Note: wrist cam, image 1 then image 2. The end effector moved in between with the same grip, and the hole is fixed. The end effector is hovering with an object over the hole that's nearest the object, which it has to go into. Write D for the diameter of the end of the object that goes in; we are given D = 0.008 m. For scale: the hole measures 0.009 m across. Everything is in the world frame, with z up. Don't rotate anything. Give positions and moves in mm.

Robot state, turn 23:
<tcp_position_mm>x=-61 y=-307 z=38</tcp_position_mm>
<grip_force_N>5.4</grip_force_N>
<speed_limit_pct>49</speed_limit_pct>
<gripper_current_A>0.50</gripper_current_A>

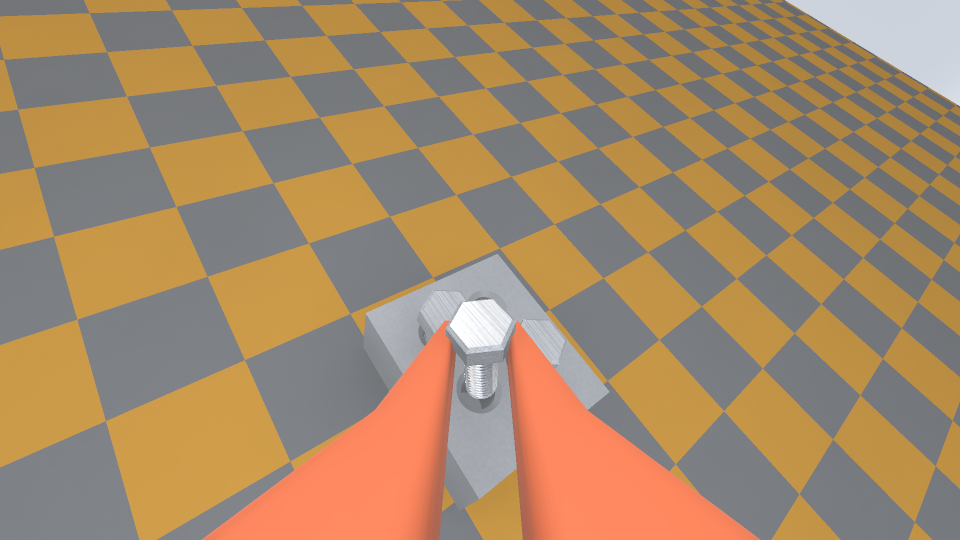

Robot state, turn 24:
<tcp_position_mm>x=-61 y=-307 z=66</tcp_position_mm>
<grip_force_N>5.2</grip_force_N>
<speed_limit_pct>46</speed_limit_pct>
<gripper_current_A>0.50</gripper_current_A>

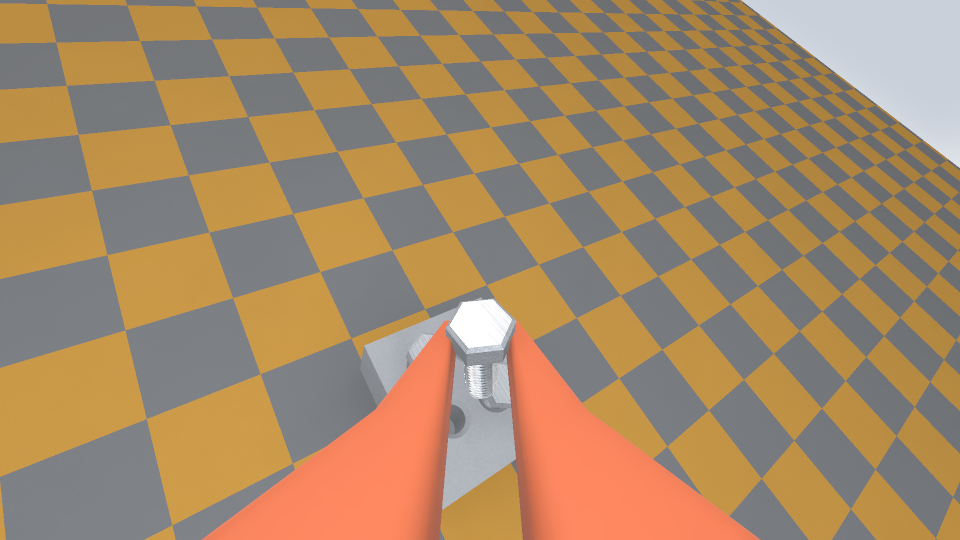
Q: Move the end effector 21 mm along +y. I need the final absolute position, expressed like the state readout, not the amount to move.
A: x=-61 y=-286 z=66
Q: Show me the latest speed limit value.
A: 46%
